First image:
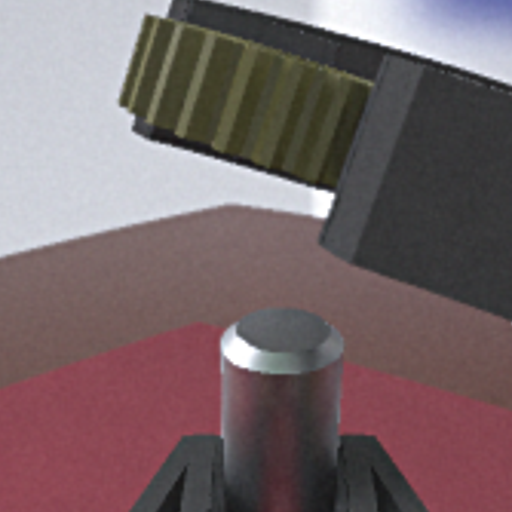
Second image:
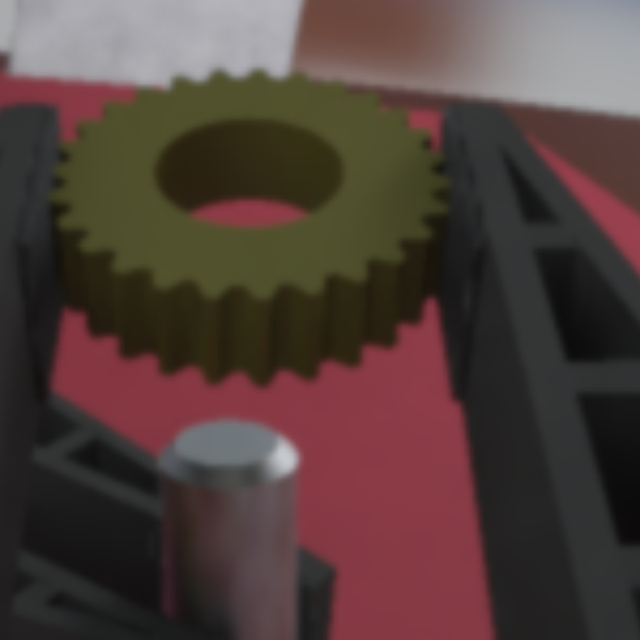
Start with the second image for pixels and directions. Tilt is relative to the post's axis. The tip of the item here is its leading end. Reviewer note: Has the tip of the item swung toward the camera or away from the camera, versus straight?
The tip has swung 21° away from the camera.
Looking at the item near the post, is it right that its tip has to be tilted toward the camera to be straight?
Yes
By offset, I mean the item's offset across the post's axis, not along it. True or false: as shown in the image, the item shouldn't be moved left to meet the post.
False
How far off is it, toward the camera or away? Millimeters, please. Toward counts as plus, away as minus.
+1.2 mm
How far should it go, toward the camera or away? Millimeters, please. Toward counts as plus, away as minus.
-1.2 mm
